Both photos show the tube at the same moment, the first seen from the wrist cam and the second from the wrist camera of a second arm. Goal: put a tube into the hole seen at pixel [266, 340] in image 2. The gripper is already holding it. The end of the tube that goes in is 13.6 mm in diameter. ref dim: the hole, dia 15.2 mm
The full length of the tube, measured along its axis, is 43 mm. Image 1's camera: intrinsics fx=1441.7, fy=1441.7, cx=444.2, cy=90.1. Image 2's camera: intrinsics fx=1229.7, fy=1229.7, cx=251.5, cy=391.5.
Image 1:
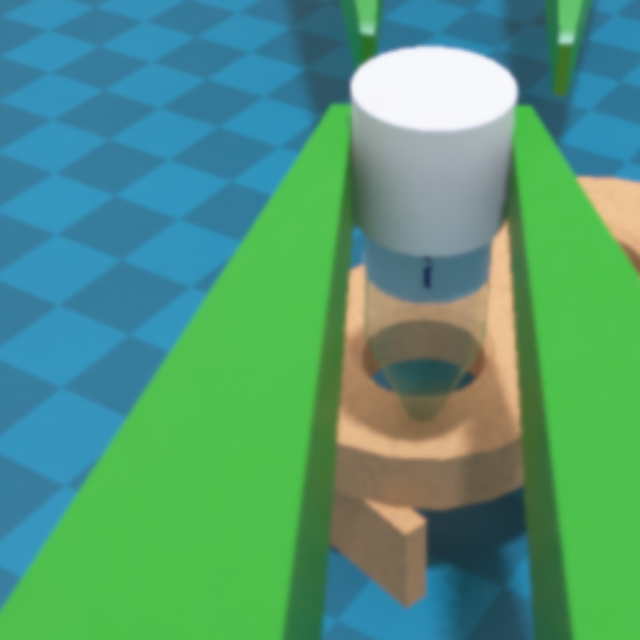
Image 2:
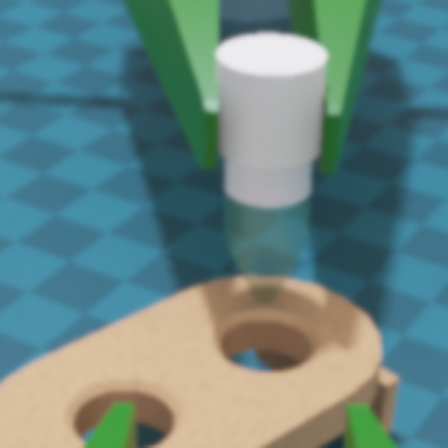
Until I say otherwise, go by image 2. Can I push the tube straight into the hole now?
Not yet. Shift the tube 0.0007 m right and 0.0118 m to the near side. Then slide it straight in.
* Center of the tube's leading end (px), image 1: (422, 412)
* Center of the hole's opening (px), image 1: (423, 349)
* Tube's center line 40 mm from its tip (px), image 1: (433, 111)
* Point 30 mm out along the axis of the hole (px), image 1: (424, 134)
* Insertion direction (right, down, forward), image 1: [-0.01, 0.88, 0.47]
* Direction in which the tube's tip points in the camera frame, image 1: [-0.04, 0.87, 0.50]
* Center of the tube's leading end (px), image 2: (264, 298)
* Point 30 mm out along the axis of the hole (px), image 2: (276, 174)
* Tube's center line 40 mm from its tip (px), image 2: (271, 72)
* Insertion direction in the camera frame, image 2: [-0.05, 0.79, 0.61]
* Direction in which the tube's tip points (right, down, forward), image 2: [-0.02, 0.81, 0.58]
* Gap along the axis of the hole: 0.0002 m
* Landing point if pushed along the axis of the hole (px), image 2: (264, 300)
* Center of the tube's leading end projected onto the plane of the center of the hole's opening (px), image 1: (422, 413)
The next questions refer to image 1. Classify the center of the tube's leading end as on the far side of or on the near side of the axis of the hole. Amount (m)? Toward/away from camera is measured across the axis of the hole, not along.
Near side, 0.0118 m
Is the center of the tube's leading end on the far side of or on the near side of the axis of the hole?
Near side
